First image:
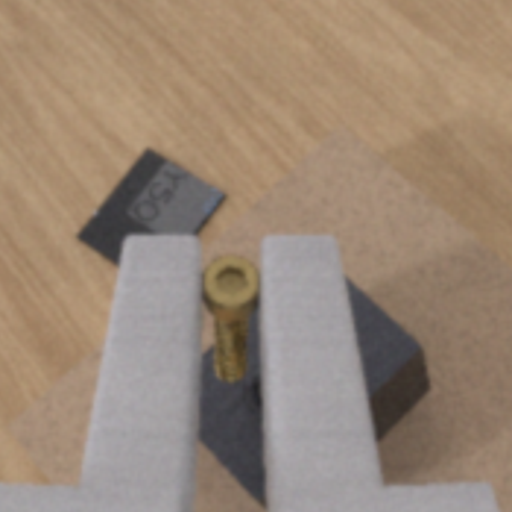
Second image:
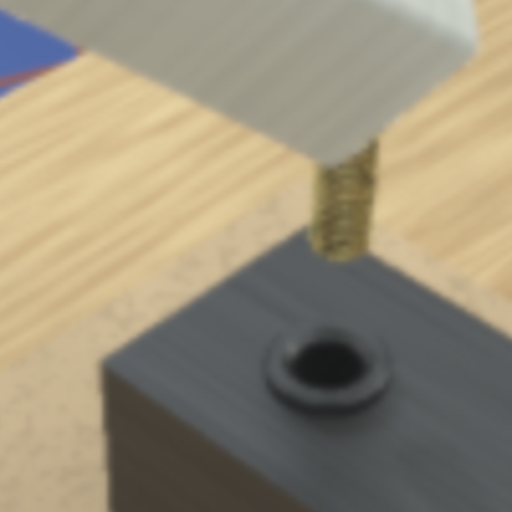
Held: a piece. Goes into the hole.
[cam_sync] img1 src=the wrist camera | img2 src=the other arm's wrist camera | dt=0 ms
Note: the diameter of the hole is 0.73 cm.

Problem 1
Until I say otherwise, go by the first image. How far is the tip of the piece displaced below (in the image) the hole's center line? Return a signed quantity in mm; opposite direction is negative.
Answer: -1.7
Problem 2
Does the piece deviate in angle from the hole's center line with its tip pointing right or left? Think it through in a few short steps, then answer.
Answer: Tip at (231, 368)
30 mm back along its center line: (231, 311)
If it were straight, that would be at (190, 313)
The difference has a component of 39.3 px right
At about 5.95 px/mm, that's 39.3 / 5.95 = 6.6 mm
Its tail end leans asin(6.6 / 30) = 13° that way, so its tip points left
Answer: Left
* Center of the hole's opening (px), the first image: (273, 389)
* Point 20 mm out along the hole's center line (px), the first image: (252, 357)
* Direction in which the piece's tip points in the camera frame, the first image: [0.00, 0.55, 0.84]
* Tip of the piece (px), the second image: (340, 238)
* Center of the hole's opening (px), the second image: (328, 358)
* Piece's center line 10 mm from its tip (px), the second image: (345, 172)
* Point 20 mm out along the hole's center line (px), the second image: (331, 195)
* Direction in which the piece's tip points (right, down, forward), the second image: [0.02, 0.59, 0.81]
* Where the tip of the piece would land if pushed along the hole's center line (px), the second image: (338, 315)
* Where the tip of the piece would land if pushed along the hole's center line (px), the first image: (242, 383)
